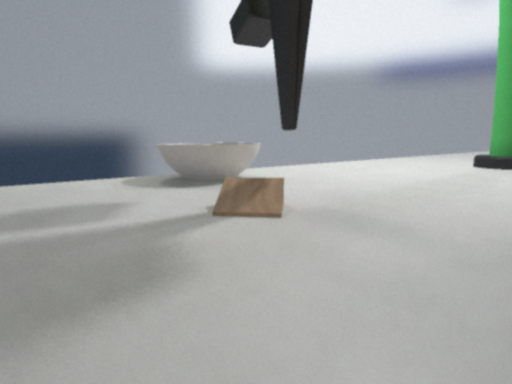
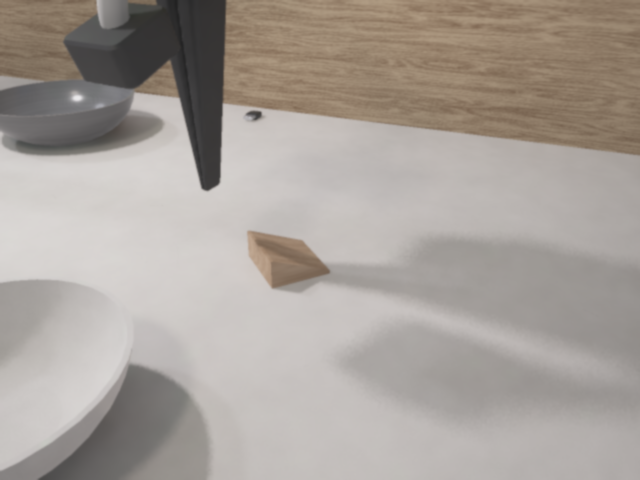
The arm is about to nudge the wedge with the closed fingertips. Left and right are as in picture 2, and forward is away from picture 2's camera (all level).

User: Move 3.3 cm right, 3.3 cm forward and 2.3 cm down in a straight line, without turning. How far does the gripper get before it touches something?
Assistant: All the way
